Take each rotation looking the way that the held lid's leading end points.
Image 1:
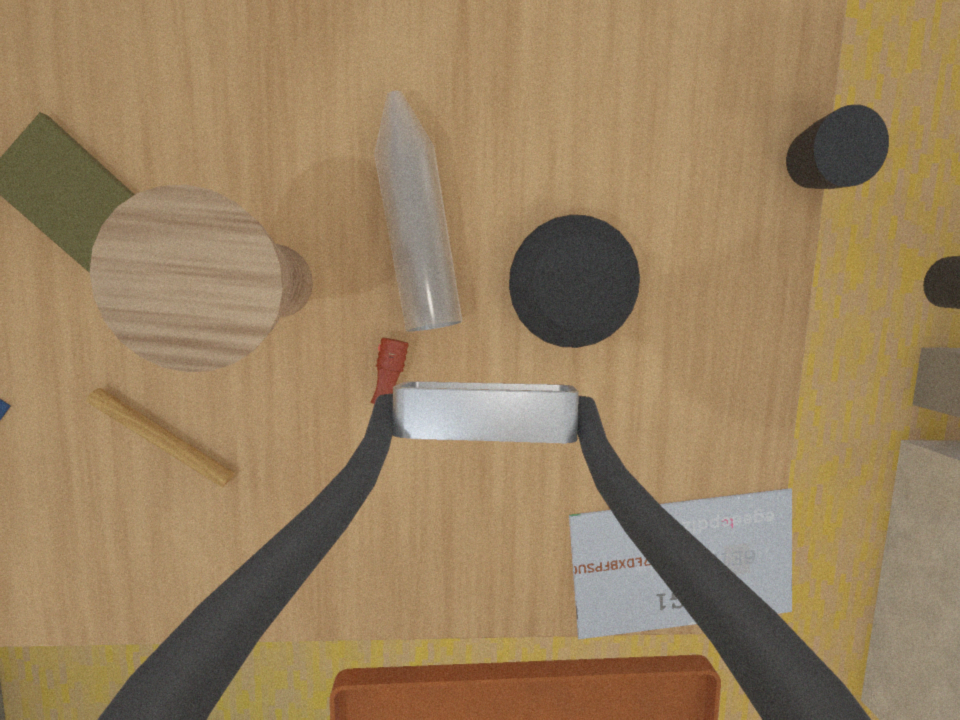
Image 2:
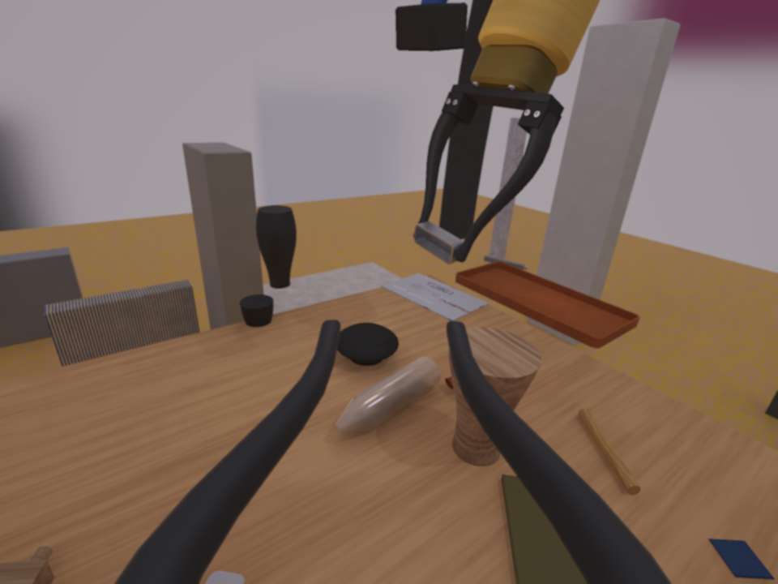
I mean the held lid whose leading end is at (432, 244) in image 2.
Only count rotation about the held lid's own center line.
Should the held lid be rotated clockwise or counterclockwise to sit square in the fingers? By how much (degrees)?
5 degrees clockwise
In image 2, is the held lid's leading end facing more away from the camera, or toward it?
Toward
